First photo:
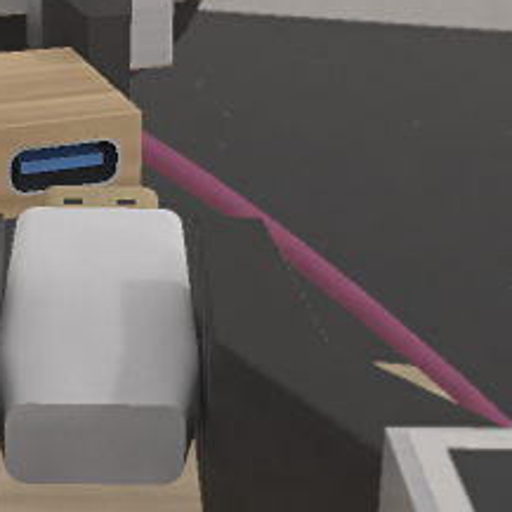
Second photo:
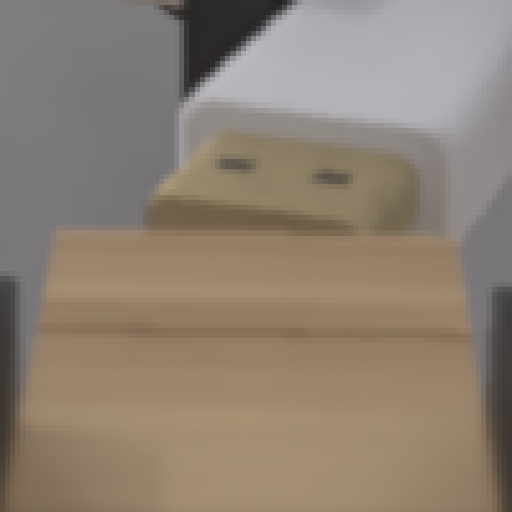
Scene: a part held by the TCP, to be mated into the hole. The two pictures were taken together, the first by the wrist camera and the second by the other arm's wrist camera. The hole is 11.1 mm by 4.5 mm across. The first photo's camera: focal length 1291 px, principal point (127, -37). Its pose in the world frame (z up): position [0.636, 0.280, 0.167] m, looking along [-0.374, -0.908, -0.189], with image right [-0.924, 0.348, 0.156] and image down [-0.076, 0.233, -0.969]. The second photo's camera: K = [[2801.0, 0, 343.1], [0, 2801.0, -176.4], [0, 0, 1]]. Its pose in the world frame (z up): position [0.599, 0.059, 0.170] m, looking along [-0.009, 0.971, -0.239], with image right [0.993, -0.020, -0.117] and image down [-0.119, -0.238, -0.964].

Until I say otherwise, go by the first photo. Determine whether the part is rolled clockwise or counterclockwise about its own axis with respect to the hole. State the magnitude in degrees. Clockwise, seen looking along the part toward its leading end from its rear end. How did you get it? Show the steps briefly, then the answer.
Across its leading end, its midline runs from (41, 205) to (157, 206)
Matched to the hole, that would run from (41, 205) to (157, 206)
So it's rolled about 0°
Answer: 0°
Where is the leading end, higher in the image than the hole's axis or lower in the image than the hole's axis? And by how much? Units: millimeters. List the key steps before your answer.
Leading end at (99, 205), hole at (64, 166)
Gap along the axis ≈ 10.2 mm
Pushed straight in, it lands at (65, 165)
Its miss has a component of 0.2 px toward the top of the picture
Scale that way ≈ 9.33 px/mm
Offset = 0.2 / 9.33 = 0.0 mm
Answer: 0.0 mm
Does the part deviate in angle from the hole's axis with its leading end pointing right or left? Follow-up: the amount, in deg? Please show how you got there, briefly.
Leading end at (99, 205)
30 mm back along its center line: (96, 378)
If it were straight, that would be at (238, 370)
The difference has a component of 135.6 px left
At about 13.4 px/mm, that's 135.6 / 13.4 = 10.1 mm
Its rear end leans asin(10.1 / 30) = 20° that way, so its leading end points right
Answer: right, 20°
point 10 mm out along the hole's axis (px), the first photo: (97, 205)
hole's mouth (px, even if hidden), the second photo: (254, 342)
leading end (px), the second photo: (254, 244)
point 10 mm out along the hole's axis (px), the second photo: (256, 246)
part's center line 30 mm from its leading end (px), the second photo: (444, 37)
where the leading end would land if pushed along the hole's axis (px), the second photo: (251, 342)
